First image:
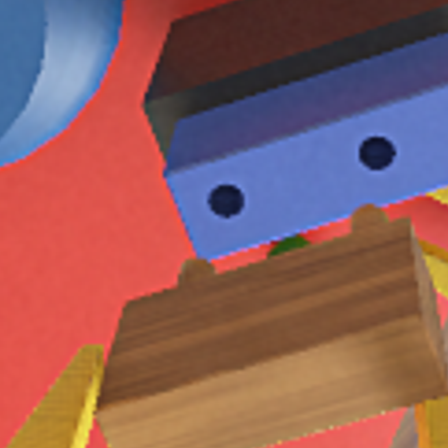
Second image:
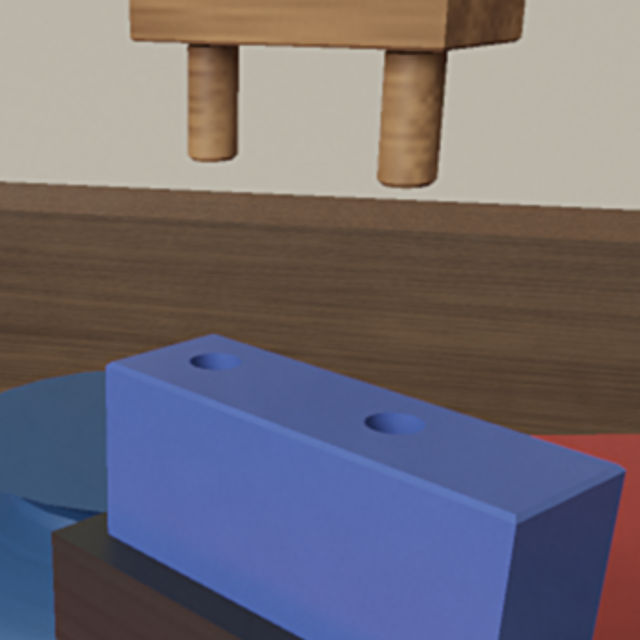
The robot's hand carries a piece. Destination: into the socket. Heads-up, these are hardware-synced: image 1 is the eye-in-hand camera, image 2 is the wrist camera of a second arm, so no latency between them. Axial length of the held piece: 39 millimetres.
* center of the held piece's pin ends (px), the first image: (283, 245)
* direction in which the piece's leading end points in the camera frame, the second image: [0.04, 0.90, 0.44]
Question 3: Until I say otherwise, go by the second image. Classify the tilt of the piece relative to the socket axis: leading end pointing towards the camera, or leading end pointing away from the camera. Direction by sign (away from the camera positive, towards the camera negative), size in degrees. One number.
-1
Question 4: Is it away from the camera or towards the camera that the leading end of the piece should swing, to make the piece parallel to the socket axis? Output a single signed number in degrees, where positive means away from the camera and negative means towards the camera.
1
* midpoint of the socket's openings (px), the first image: (301, 177)
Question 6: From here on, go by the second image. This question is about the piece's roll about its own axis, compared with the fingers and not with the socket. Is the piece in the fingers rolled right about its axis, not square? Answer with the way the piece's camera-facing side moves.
yes
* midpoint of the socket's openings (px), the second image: (298, 390)
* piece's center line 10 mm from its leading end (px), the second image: (305, 76)
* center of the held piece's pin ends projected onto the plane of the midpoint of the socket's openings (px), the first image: (286, 175)
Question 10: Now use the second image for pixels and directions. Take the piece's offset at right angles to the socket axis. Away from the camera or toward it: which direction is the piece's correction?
Toward the camera.
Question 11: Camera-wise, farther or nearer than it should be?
Farther
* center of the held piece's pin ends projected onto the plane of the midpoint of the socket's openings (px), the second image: (290, 382)
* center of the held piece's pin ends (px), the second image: (302, 171)
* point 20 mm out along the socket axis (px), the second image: (309, 221)
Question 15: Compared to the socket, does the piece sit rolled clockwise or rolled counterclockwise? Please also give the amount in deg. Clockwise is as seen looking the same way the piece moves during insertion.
0 deg
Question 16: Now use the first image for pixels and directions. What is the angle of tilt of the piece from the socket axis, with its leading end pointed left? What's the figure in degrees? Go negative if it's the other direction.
-1
